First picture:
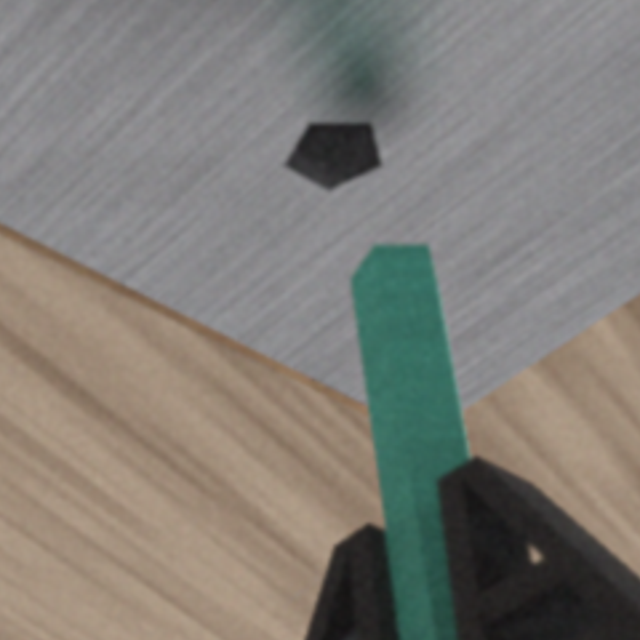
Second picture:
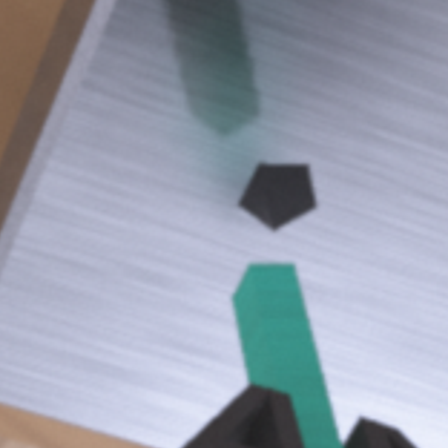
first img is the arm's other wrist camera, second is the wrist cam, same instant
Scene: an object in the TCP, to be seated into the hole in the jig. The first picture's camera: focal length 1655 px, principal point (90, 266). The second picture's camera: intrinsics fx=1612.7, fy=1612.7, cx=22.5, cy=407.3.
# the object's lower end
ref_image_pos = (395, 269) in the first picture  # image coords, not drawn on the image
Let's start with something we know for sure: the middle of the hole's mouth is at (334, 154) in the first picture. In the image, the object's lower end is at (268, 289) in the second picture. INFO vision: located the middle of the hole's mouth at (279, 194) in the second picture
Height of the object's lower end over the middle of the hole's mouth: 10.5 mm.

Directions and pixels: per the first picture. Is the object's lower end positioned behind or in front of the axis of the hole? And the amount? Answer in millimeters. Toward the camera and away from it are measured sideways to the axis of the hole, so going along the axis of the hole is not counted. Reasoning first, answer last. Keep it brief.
The first picture: leading end at (395, 269), hole at (334, 154)
The second picture: leading end at (268, 289), hole at (279, 194)
Let g be the gap along the axis, d the offset away from the first picture's camera, and s the offset to the right in the first picture
s ≈ 3.6 mm
In the first picture it looks 10.4 mm out along the axis: 0.7 g + 0.71 d - 0.01 s = 10.4
In the second picture it looks -3.5 mm across the axis (right is positive): -0.98 d + 0.2 s = -3.5
Solving: g = 10.5 mm, d = 4.3 mm
=> behind, 4.3 mm
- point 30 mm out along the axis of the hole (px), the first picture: (374, 433)
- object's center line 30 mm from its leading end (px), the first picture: (447, 578)
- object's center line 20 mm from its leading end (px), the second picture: (294, 403)
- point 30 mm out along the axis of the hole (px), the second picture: (321, 354)
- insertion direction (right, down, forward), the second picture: [0.00, -0.59, 0.80]
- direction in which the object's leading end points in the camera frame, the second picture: [0.00, -0.59, 0.80]
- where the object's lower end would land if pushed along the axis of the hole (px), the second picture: (256, 237)
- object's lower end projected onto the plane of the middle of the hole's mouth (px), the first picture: (381, 181)
